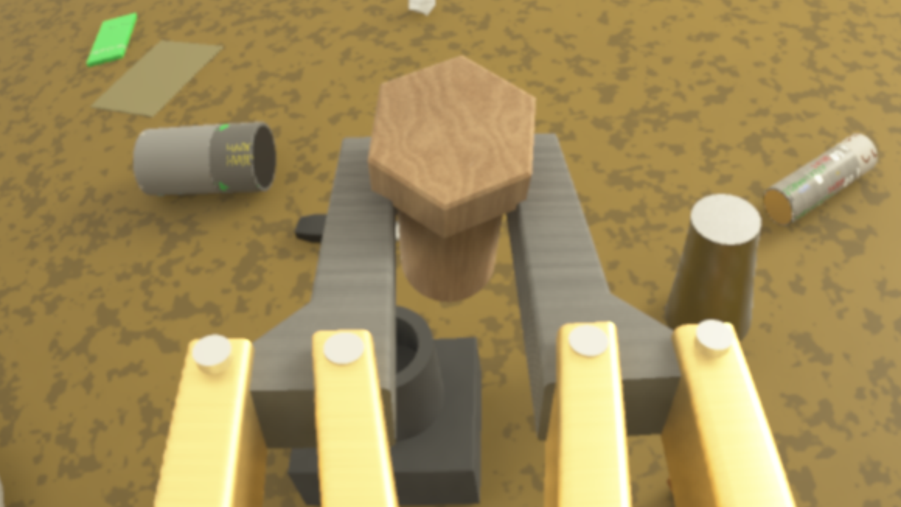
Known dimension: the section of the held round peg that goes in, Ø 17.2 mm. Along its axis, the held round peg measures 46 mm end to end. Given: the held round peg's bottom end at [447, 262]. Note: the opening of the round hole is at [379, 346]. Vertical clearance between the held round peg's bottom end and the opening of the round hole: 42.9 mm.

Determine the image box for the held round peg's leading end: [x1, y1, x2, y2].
[412, 230, 483, 295]
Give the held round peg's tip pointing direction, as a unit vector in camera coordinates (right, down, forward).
[-0.03, 0.38, 0.92]
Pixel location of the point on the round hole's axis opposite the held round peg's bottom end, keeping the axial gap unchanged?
[341, 217]
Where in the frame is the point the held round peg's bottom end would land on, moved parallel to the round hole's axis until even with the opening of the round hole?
[469, 391]
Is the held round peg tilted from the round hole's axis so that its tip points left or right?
Left
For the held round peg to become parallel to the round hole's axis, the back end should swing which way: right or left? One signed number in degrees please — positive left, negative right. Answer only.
3
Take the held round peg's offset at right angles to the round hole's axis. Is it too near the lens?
Yes
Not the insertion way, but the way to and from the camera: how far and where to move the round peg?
18.9 mm farther from the camera
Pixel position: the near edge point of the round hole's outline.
[385, 378]
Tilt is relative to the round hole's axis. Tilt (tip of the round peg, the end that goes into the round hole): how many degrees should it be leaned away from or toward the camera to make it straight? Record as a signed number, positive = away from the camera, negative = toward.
-21°
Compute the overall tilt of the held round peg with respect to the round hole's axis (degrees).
21°
